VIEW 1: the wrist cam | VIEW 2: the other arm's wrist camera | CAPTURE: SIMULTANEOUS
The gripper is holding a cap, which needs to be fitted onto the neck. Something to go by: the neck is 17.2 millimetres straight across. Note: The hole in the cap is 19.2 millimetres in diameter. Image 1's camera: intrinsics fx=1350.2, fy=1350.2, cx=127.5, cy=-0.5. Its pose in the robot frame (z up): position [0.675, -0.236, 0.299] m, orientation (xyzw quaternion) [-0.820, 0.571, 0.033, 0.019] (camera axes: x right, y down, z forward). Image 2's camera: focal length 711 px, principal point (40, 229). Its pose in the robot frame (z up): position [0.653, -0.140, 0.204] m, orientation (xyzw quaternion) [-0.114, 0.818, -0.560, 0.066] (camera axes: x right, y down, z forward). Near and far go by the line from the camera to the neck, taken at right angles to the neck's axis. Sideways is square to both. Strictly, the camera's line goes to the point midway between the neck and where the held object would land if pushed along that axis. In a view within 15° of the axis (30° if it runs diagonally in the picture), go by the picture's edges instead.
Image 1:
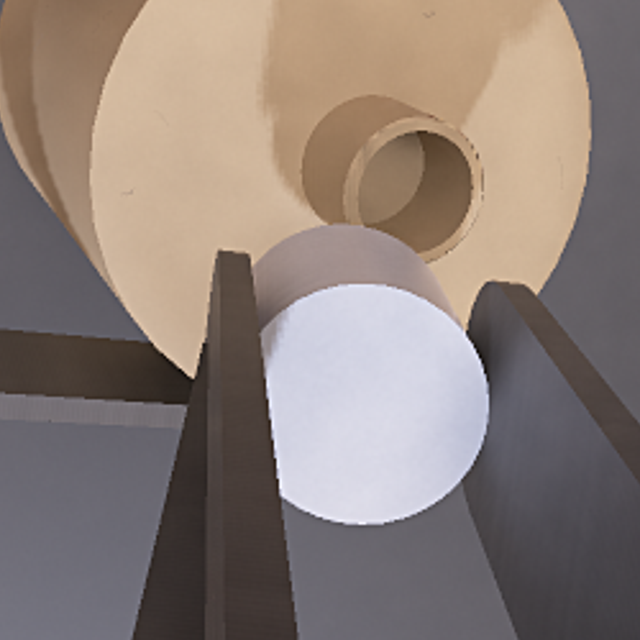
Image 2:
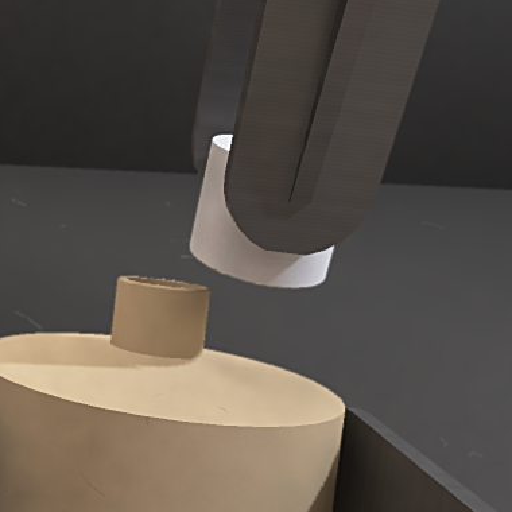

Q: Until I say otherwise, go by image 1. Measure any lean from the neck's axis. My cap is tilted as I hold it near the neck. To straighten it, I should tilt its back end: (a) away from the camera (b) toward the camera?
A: a
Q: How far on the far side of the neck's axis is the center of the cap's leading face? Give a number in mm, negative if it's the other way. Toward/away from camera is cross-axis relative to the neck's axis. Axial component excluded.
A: -2.0
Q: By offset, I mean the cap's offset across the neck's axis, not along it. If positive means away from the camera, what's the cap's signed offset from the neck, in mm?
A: -2.0 mm
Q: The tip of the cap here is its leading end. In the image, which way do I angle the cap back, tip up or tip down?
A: Tip down
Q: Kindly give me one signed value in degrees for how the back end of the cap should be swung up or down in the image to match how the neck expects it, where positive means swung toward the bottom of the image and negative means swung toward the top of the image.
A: -10°
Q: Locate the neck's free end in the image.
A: (416, 192)
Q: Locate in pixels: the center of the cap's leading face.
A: (340, 328)
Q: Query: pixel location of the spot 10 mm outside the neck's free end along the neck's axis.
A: (460, 218)
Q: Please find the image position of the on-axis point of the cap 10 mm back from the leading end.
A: (350, 365)
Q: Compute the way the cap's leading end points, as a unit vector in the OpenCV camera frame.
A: [0.06, -0.12, 0.99]
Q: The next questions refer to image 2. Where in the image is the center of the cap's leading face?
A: (255, 260)
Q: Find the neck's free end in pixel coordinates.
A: (163, 282)
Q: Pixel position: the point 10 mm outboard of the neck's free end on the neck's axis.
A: (169, 229)
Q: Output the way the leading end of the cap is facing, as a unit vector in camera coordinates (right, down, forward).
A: [-0.13, 0.93, 0.33]
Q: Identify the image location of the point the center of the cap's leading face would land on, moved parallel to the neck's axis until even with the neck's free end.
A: (251, 297)
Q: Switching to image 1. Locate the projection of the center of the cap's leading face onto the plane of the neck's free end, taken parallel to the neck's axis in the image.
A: (316, 308)
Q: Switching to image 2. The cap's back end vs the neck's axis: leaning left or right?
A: right
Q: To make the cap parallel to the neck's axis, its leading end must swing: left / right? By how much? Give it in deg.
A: 6° right
